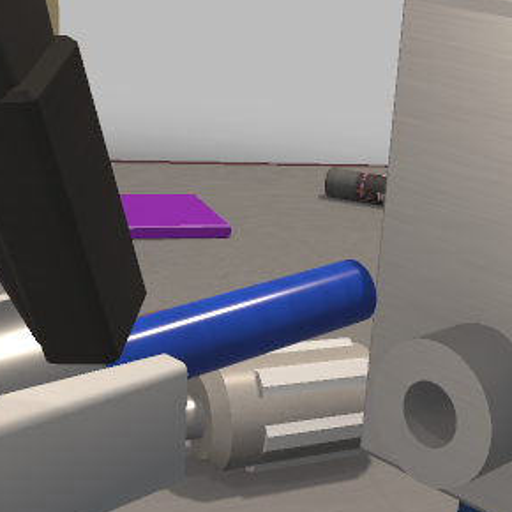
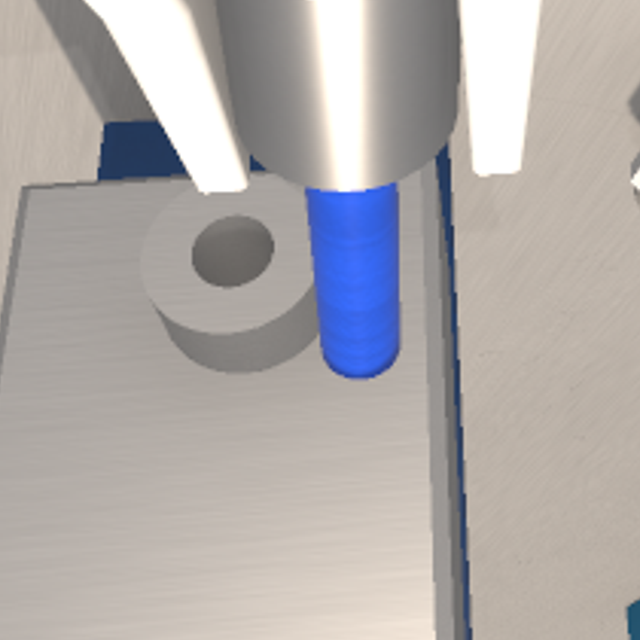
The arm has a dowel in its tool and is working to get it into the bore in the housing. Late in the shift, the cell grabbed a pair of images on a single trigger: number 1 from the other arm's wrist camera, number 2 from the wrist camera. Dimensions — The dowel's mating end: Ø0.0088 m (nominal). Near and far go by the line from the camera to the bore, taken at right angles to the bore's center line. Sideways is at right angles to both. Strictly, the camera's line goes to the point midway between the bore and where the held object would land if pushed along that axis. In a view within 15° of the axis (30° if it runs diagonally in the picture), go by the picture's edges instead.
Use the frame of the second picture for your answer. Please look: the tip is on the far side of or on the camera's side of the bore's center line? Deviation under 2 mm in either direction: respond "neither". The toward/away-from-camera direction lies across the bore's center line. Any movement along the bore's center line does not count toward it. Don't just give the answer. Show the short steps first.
The second picture: tip at (360, 344), bore at (232, 250)
The first picture: tip at (355, 290), bore at (429, 414)
Let g be the gap along the axis, d the offset away from the second picture's camera, and s the offset to the right in the second picture
s ≈ 10.1 mm
In the second picture it looks -14.9 mm out along the axis: 0.51 g + 0.86 d - 0.05 s = -14.9
In the first picture it looks -19.7 mm across the axis (down is positive): 0.94 d - 0.33 s = -19.7
Solving: g = 1.1 mm, d = -17.4 mm
Answer: Camera's side
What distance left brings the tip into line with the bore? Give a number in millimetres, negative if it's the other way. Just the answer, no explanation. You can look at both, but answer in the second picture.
10.1
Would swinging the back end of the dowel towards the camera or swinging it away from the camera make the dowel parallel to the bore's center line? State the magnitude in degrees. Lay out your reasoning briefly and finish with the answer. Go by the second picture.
Tip at (360, 344)
50 mm back along its center line: (343, 33)
If it were straight, that would be at (292, 83)
The difference has a component of 35.6 px away from the camera
At about 9.79 px/mm, that's 35.6 / 9.79 = 3.6 mm
Its back end leans asin(3.6 / 50) = 4° that way, so its tip points towards the camera
Answer: 4° towards
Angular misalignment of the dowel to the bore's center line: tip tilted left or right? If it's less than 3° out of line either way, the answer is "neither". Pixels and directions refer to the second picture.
Left
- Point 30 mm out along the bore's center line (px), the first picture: (256, 483)
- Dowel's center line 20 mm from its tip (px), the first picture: (232, 327)
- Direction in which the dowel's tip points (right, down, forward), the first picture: [0.68, -0.28, 0.68]
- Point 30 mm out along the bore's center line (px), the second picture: (174, 104)
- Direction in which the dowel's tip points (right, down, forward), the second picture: [-0.09, 0.64, 0.76]
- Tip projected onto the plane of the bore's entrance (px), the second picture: (361, 347)
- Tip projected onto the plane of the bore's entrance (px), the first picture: (359, 289)
